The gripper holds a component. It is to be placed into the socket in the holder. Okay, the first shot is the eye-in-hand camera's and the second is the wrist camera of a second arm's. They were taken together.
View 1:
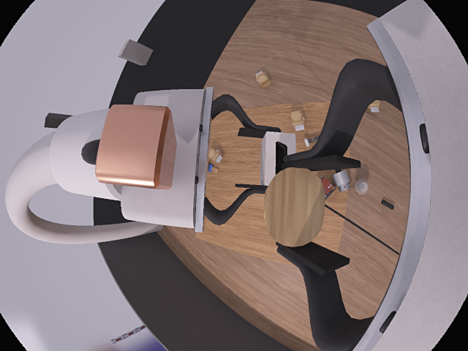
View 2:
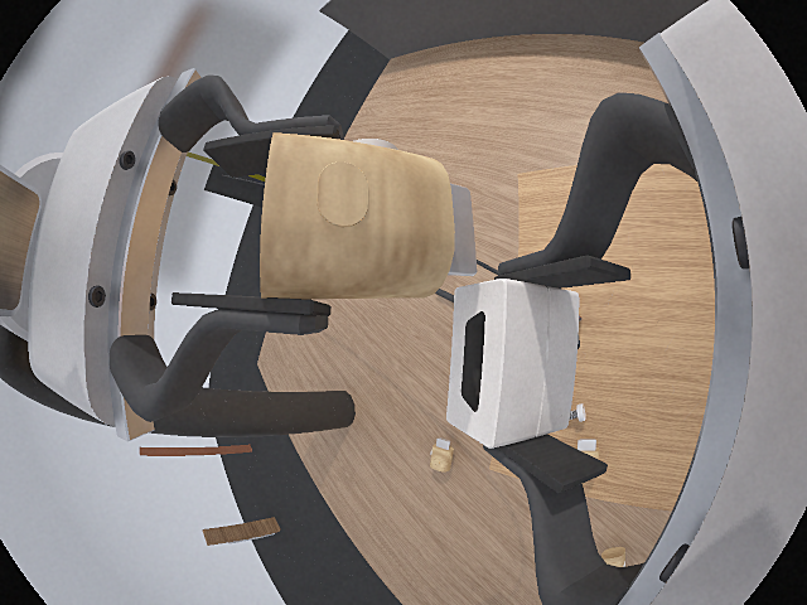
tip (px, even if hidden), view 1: [281, 204]
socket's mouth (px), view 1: [281, 158]
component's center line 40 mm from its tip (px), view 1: [294, 206]
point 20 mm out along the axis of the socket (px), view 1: [290, 152]
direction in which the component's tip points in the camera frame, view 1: [0.18, 0.12, 0.98]
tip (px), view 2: [465, 233]
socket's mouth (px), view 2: [472, 361]
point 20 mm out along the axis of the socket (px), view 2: [387, 361]
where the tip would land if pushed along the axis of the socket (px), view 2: [476, 235]
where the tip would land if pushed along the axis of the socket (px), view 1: [280, 203]
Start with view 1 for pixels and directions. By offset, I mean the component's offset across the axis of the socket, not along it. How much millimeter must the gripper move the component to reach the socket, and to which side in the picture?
1.1 mm to the right
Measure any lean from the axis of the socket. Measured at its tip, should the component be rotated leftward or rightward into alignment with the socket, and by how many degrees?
Leftward, 7°
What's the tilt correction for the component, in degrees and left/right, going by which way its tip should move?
7° left
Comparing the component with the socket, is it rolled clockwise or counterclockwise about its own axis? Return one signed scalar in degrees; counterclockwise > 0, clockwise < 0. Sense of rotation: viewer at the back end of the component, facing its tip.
-1
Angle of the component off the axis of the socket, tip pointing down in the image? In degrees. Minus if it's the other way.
6
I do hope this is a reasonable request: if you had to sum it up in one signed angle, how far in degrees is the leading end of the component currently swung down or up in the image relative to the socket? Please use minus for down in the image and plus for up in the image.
-6°
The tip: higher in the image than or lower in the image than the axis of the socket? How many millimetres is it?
lower, 29.0 mm
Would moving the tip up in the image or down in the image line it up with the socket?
up
